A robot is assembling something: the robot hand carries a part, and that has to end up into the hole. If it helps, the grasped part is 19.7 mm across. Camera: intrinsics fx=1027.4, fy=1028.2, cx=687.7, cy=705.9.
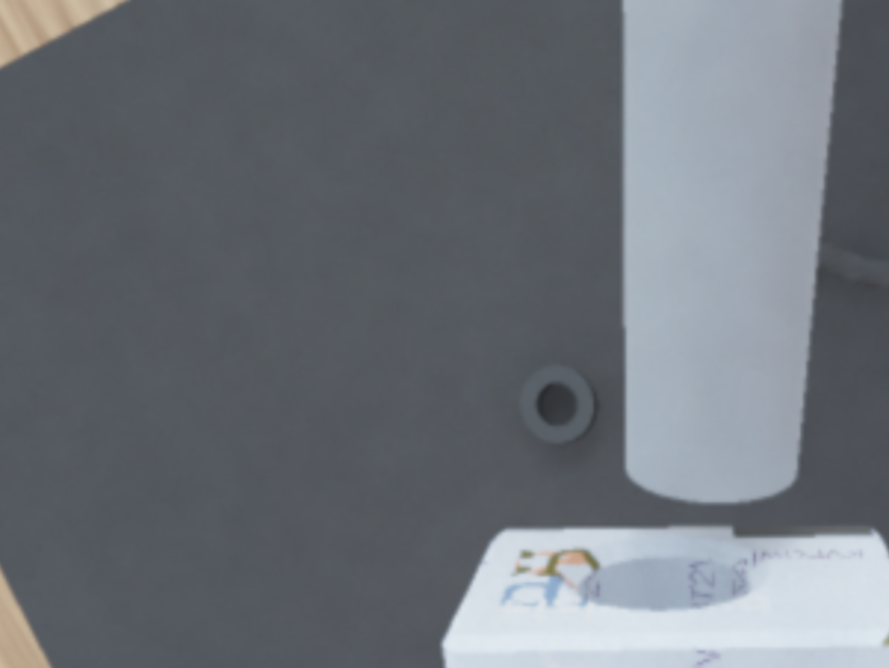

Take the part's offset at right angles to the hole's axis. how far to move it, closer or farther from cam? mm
closer, 8.0 mm
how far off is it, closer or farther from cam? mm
farther, 8.0 mm
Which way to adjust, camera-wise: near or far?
Near.
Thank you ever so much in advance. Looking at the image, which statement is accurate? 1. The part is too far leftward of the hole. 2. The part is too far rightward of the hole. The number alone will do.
2
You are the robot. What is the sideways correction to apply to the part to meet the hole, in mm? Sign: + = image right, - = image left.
-5.6 mm
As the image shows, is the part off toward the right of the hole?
Yes
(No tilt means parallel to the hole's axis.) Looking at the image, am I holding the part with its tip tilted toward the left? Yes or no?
Yes
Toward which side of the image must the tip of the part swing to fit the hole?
Right
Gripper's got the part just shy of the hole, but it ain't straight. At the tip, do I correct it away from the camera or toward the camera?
Toward
